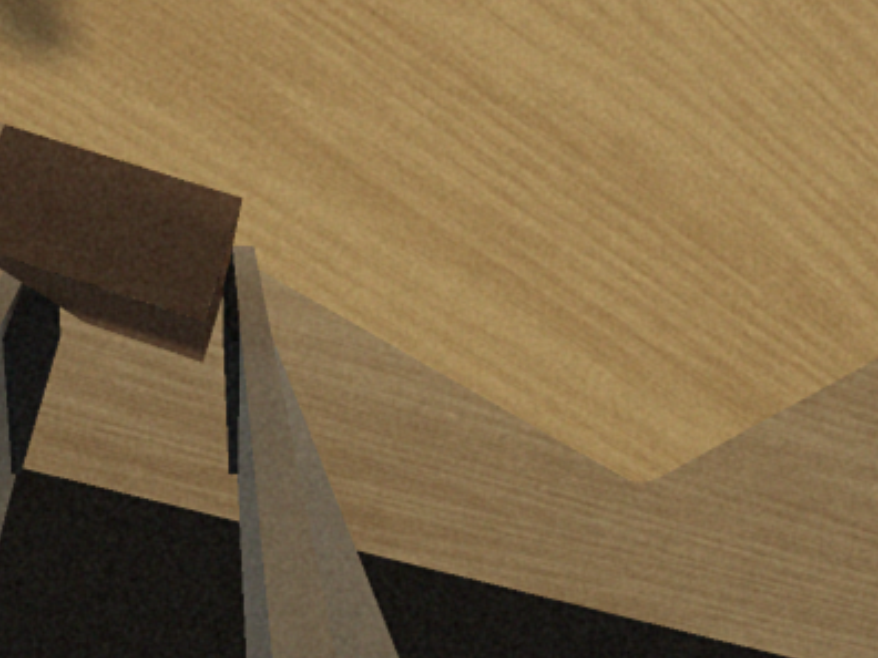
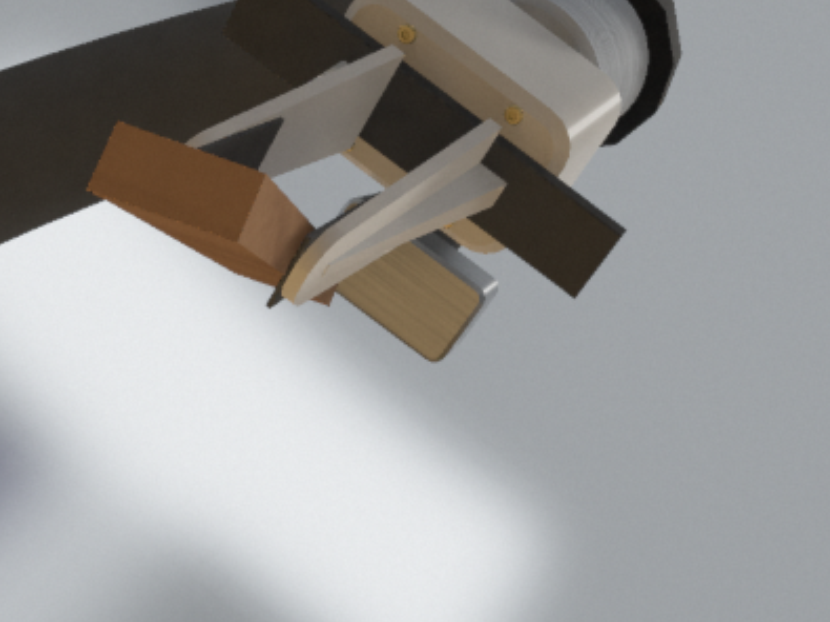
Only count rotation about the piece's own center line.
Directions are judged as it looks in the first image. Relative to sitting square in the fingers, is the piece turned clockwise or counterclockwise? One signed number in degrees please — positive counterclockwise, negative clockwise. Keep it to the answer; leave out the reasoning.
-18
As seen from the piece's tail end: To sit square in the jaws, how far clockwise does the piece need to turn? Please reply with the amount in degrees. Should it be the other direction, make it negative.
-18
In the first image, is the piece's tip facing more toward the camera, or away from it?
Away
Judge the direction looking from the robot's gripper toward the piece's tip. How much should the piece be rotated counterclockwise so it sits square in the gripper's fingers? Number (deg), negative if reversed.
18
